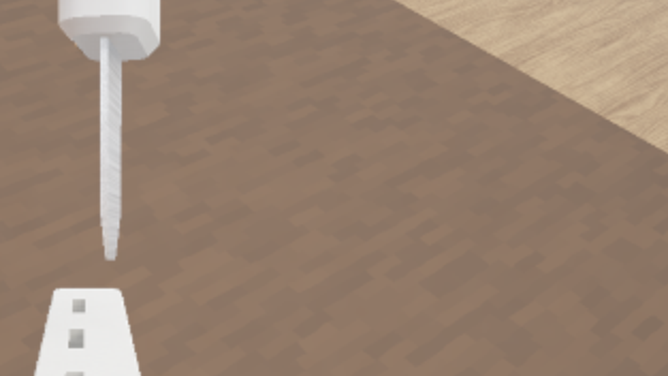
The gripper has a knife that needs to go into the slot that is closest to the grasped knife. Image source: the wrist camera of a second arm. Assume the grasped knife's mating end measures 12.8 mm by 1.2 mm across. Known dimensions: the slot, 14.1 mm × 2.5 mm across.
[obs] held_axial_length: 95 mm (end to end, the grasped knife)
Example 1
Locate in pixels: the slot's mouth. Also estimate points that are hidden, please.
x=76, y=338

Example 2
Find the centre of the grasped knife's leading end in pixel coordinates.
x=110, y=259

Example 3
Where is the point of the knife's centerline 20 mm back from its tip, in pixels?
x=111, y=135

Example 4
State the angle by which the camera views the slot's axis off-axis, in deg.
77.0

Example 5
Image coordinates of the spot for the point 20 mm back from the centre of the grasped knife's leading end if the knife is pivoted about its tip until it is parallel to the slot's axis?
x=111, y=134

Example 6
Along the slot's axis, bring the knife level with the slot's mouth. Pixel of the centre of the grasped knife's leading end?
x=110, y=331

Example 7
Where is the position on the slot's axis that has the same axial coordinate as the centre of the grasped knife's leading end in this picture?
x=76, y=263

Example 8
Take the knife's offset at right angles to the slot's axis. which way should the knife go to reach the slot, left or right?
left

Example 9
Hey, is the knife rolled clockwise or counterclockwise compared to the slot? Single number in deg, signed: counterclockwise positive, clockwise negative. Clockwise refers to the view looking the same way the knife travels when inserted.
-11.6

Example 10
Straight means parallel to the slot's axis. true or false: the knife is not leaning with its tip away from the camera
true

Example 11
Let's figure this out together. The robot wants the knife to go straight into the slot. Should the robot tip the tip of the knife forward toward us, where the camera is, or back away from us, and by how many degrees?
Back away from us, 7.3 degrees.

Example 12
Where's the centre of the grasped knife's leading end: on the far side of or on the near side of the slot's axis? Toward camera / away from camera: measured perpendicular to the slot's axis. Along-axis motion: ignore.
far side

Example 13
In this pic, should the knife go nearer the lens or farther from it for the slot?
Nearer
